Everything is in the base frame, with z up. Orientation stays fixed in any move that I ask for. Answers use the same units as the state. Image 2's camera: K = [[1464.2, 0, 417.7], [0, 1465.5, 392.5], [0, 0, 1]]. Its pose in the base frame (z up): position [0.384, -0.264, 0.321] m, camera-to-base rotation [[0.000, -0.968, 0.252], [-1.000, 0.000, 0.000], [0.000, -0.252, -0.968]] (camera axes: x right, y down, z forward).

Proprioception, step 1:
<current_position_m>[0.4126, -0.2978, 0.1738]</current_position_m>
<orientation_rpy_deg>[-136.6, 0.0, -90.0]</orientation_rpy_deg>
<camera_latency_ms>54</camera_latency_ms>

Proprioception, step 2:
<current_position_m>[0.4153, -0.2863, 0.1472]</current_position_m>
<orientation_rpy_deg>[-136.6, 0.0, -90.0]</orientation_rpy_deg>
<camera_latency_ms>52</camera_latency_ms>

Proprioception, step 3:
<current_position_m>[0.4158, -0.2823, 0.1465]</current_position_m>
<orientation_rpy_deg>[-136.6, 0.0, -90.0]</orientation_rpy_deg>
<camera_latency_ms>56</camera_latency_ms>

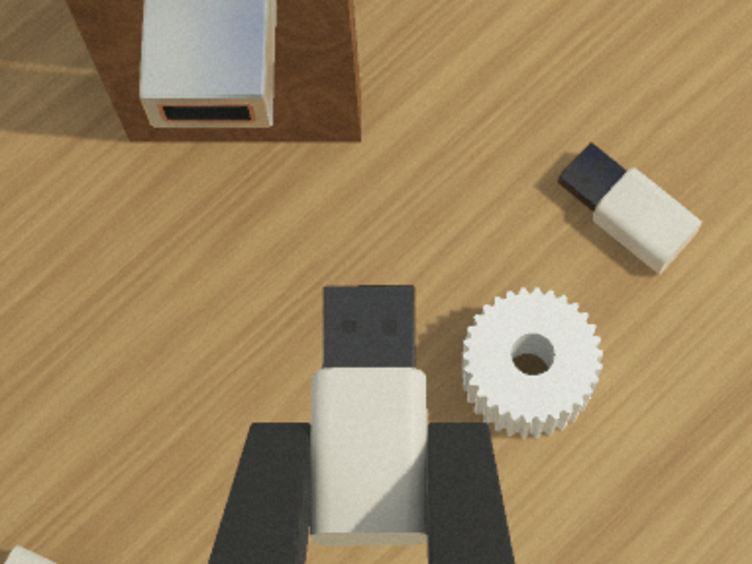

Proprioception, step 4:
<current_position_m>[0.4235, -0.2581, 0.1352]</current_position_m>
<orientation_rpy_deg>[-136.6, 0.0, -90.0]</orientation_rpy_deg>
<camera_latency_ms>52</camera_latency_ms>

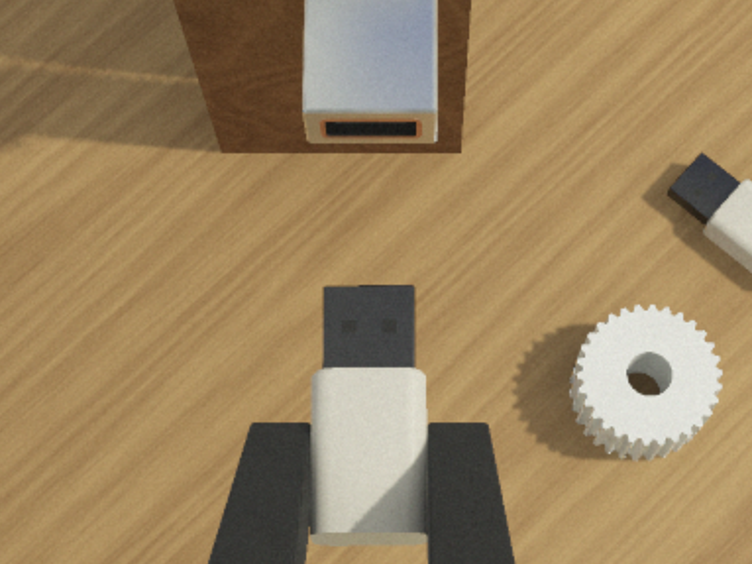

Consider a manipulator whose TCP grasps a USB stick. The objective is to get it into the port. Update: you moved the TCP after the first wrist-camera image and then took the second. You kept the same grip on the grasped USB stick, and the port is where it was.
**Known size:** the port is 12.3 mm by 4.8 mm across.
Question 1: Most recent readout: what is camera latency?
52 ms
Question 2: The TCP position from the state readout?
[0.4235, -0.2581, 0.1352]
